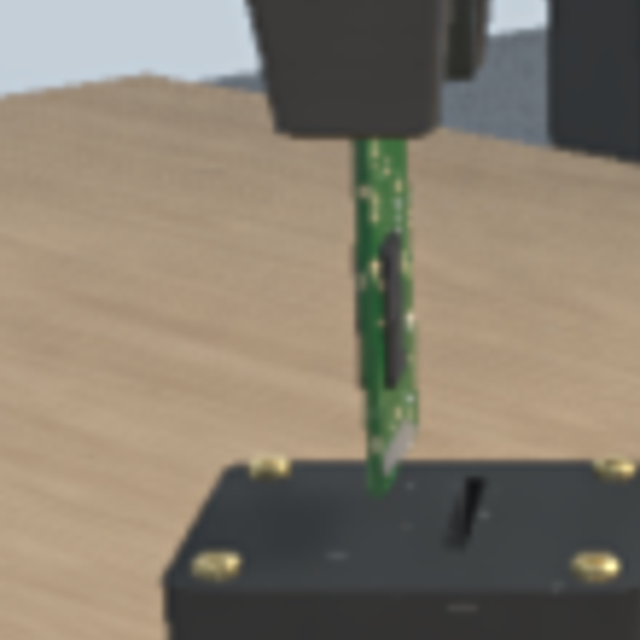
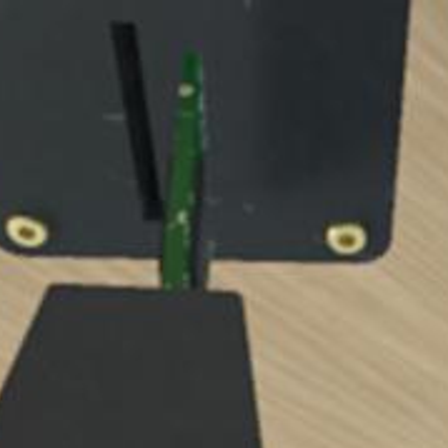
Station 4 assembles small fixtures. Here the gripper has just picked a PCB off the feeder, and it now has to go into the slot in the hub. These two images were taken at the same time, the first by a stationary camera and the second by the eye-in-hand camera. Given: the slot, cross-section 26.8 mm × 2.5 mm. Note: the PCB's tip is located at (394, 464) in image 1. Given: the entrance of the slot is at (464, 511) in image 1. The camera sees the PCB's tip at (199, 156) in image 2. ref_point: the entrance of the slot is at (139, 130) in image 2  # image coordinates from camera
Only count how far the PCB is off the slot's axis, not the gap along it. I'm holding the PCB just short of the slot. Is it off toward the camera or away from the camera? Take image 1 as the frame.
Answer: It's off toward the camera.

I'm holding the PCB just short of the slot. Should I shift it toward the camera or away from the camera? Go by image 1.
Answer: I should shift it away from the camera.

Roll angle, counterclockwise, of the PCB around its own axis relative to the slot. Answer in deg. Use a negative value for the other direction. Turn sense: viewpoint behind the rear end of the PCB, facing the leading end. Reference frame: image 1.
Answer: -2

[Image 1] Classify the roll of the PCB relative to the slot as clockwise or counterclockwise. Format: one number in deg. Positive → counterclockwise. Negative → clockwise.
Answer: -2

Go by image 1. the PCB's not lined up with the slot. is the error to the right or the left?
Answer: to the left

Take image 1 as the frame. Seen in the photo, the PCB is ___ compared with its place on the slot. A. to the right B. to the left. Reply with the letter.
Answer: B

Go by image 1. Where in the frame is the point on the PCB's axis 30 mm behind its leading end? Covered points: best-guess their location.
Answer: (380, 165)

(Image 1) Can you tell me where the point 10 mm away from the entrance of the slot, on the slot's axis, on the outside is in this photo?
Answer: (461, 416)

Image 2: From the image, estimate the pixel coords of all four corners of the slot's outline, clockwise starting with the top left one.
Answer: (109, 21), (135, 22), (164, 221), (143, 221)

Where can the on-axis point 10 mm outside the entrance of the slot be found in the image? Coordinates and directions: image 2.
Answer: (131, 198)

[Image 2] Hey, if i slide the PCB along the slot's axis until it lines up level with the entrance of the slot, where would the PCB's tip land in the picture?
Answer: (203, 119)

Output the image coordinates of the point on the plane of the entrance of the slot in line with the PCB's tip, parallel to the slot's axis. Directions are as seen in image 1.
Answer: (397, 515)

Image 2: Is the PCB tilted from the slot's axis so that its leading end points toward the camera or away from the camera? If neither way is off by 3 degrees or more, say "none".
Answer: none

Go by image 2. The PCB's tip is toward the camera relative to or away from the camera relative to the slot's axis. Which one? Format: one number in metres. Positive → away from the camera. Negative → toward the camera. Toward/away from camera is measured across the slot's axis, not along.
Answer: -0.0030
